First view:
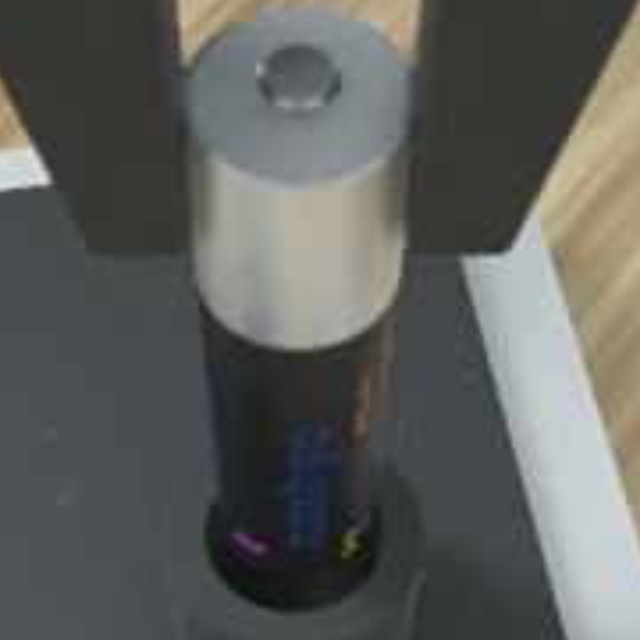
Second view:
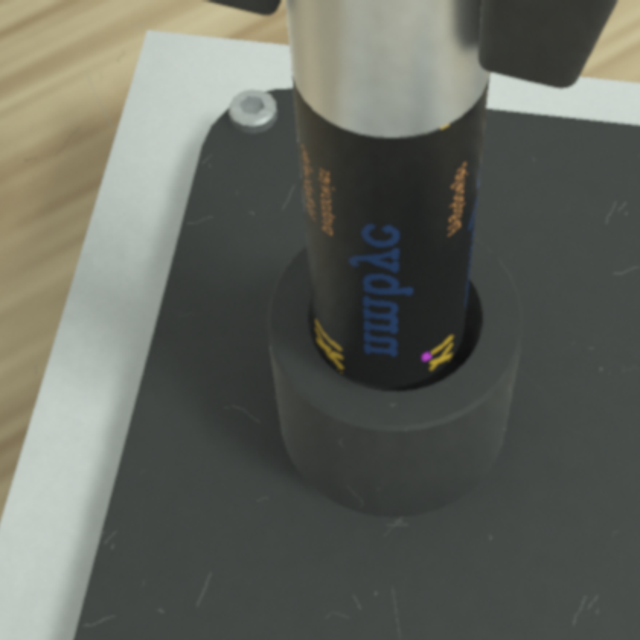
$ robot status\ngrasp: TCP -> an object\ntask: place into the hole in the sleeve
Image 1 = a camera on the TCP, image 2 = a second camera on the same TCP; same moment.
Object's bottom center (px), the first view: (295, 510)
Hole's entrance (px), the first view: (293, 532)
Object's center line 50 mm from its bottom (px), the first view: (299, 90)
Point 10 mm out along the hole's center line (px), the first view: (293, 476)
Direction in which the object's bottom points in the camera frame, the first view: [0.00, 0.38, 0.92]
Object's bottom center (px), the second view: (388, 323)
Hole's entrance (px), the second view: (395, 315)
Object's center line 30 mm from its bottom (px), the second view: (390, 104)
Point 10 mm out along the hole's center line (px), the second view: (396, 254)
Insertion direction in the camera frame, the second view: [0.00, 0.45, 0.89]
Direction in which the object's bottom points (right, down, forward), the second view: [0.00, 0.46, 0.89]
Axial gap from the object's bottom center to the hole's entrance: 1.1 mm
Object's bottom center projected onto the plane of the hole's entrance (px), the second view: (388, 329)
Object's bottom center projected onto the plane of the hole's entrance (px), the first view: (295, 516)
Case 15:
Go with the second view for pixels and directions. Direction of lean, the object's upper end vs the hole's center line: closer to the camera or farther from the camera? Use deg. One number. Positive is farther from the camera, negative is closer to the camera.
0
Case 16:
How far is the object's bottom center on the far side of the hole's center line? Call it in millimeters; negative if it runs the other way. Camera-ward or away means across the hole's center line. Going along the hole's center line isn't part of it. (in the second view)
-1.6
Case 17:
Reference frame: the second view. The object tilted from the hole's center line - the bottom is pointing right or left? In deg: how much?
0°
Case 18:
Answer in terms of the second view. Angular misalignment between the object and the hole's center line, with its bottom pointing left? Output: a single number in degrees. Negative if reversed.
0
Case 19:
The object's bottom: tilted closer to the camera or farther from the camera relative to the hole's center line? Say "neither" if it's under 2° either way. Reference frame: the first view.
neither
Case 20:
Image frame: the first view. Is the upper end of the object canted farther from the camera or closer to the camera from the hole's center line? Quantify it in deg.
0°
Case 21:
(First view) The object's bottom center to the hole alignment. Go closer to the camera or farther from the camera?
Closer
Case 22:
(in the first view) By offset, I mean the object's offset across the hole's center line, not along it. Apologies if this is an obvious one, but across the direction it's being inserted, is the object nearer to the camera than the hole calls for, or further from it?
further
